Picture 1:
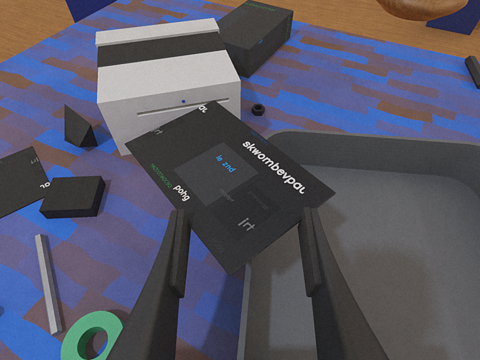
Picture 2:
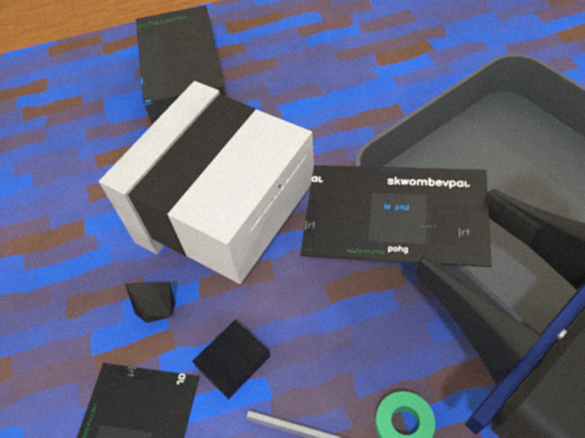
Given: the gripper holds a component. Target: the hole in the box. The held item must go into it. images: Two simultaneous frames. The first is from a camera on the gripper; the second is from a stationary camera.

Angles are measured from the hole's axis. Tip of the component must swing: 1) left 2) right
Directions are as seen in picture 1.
2
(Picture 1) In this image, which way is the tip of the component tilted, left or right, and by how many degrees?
Left, 23 degrees
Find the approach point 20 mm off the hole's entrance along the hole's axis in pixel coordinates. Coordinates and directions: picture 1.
[189, 128]
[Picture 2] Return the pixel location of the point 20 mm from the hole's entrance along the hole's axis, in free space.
[312, 205]
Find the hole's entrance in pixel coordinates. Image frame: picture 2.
[280, 190]
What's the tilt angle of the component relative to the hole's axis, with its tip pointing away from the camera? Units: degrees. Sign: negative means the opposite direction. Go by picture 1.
3
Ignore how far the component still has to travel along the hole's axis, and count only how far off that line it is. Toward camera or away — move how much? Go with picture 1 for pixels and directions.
9.6 mm away from the camera.
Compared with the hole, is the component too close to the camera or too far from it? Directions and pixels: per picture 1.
Too close
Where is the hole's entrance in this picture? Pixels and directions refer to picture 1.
[184, 106]
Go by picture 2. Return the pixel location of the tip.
[307, 208]
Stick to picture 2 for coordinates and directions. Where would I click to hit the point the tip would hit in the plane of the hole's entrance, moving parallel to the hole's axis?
[269, 191]
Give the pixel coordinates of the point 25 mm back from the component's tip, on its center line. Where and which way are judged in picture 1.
[198, 145]
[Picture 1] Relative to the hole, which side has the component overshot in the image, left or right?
Left
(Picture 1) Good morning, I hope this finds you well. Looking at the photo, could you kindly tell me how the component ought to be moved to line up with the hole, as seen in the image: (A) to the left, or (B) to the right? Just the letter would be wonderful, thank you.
B
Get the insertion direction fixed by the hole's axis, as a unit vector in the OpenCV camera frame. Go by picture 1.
[-0.27, -0.76, 0.59]
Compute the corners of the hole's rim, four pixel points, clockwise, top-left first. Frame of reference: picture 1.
[138, 113], [227, 98], [227, 100], [139, 115]
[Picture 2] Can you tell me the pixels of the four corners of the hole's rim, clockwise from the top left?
[305, 155], [305, 157], [252, 228], [252, 226]
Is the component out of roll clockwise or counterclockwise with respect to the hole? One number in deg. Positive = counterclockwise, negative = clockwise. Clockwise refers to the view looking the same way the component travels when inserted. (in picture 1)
2
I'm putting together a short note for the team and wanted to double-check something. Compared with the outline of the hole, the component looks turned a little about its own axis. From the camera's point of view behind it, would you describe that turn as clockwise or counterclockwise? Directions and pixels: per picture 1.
Counterclockwise
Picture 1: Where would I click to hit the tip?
[172, 120]
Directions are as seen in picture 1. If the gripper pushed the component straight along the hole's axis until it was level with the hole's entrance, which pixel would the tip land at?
[167, 95]
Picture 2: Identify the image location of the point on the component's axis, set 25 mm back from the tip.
[357, 210]
